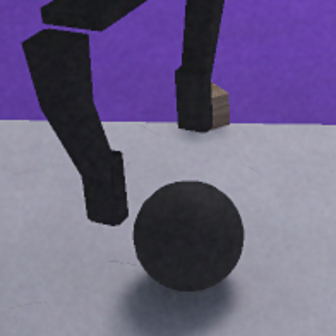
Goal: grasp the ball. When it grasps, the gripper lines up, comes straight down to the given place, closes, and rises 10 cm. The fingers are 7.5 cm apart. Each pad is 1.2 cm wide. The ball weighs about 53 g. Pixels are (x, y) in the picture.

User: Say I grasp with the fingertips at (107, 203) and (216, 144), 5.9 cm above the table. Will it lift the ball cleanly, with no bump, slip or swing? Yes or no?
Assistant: No
